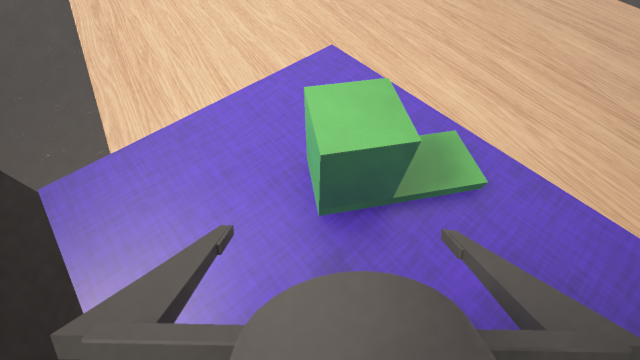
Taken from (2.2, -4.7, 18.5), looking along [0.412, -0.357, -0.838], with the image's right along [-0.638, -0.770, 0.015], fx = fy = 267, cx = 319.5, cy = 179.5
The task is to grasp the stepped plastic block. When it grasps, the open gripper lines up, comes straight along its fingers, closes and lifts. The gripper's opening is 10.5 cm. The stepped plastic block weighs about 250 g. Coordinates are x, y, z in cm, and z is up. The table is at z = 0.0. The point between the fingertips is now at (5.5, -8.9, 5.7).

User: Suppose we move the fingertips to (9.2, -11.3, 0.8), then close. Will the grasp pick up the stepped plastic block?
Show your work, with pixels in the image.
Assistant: Open fingertips: (253, 199) and (393, 202)
Their height above the table: 0.8 cm
Way in: clear.
The fingers overlap it by 1.4 cm from their tips.
They meet a corner or a slope.
That's too steep for friction to hold.
Answer: No.
